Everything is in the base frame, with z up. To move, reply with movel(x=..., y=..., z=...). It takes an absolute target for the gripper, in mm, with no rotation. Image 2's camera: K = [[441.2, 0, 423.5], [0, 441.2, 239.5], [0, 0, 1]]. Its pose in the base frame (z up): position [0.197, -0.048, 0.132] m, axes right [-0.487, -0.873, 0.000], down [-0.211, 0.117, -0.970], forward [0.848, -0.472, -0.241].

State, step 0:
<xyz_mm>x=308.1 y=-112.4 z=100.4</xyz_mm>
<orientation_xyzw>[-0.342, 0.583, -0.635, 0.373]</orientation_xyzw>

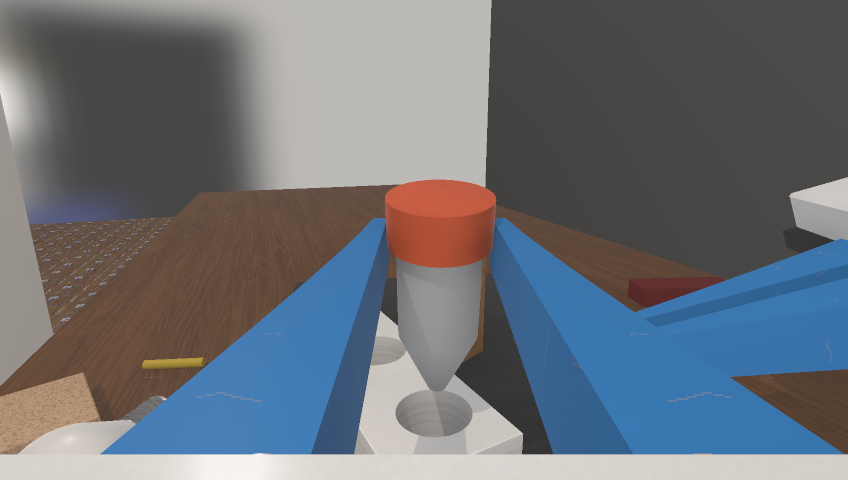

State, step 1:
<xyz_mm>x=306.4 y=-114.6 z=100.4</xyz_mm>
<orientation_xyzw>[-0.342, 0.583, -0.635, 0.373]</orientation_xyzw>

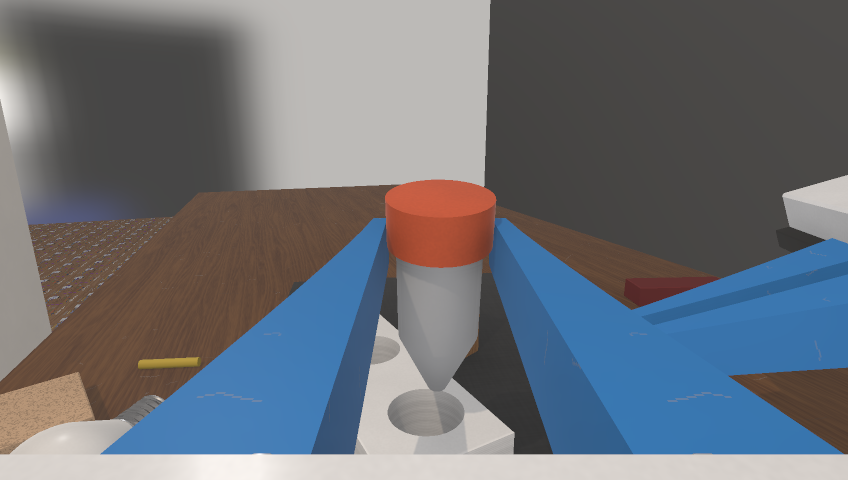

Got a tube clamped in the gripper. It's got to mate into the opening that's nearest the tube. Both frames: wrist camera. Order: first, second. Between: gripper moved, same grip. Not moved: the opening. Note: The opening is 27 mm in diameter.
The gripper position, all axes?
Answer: x=306.4 y=-114.6 z=100.4

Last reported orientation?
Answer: [-0.342, 0.583, -0.635, 0.373]

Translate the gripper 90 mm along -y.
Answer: movel(x=306.4, y=-204.6, z=100.4)
